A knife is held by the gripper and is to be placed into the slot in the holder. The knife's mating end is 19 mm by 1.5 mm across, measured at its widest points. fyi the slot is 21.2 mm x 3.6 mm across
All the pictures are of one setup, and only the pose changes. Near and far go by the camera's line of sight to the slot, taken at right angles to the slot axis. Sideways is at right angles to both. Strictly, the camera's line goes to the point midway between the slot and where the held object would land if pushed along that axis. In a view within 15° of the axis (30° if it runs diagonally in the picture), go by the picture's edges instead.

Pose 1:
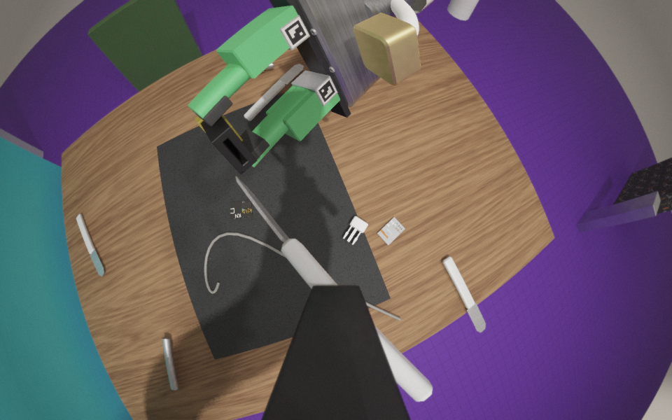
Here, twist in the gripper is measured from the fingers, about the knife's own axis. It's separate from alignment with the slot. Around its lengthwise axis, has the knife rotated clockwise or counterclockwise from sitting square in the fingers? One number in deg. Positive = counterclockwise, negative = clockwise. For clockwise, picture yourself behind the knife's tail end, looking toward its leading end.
+21
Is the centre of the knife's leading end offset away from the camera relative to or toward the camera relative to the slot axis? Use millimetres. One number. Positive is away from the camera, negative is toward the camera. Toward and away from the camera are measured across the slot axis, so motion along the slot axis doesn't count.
+8.9

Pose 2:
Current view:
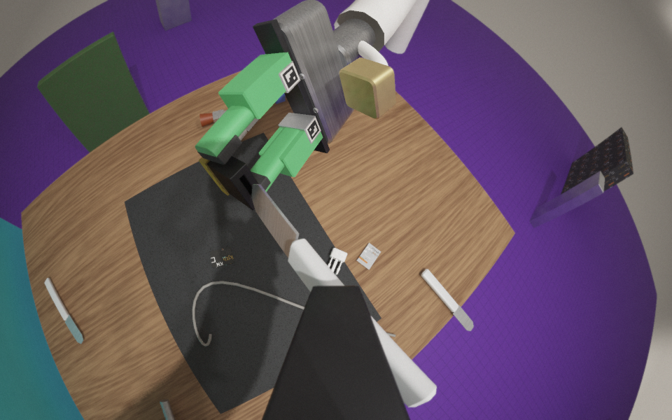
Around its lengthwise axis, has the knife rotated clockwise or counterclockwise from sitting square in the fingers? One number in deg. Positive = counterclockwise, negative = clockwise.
-18

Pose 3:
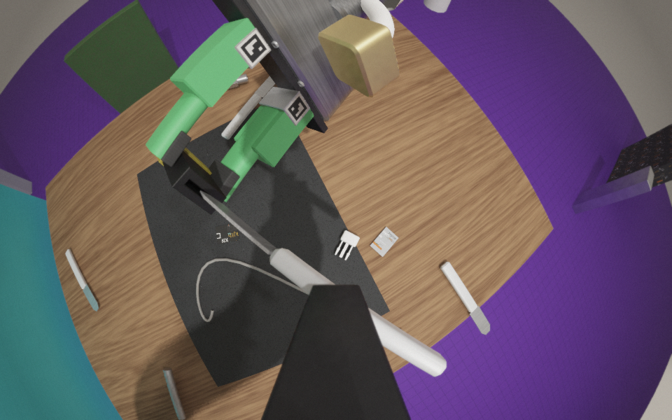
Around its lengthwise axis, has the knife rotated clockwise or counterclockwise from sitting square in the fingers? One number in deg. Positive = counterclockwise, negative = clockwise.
+28
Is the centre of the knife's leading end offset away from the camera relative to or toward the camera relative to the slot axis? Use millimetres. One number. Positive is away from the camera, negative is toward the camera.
+0.3

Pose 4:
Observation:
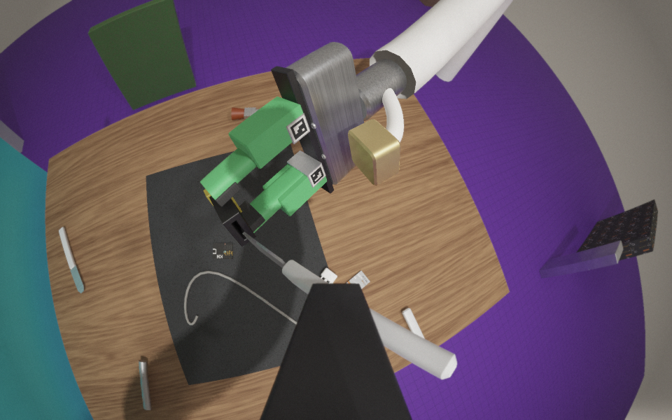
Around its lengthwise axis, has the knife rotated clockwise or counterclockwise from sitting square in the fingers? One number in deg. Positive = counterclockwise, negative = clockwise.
+13
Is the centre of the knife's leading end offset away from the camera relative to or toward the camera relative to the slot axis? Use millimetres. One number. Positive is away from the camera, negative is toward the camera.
-4.1

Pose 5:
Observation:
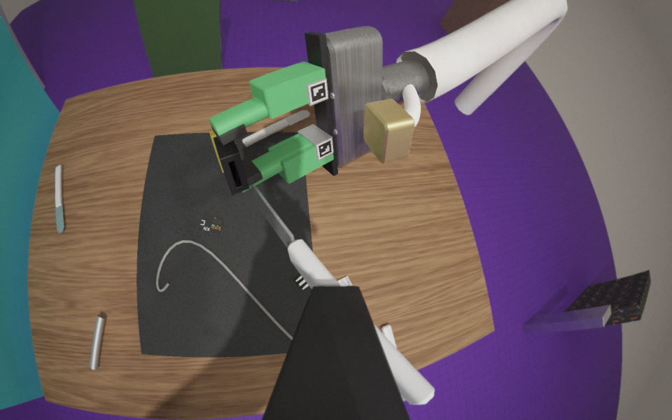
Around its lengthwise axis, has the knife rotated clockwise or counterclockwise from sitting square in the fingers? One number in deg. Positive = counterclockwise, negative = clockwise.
0

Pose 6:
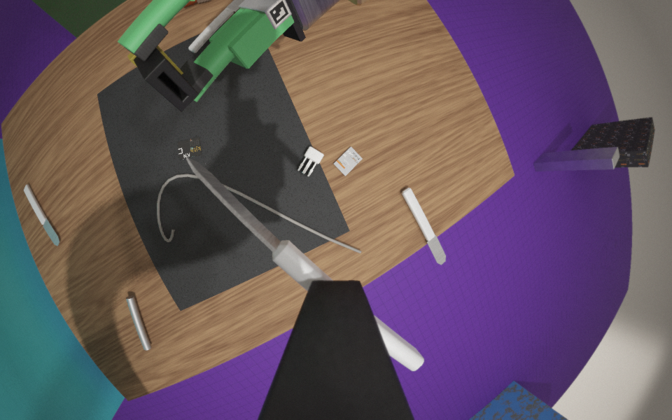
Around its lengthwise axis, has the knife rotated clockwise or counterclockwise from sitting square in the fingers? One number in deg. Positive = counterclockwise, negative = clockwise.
+32
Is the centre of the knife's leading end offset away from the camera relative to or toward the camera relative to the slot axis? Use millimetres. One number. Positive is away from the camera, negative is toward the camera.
+8.9
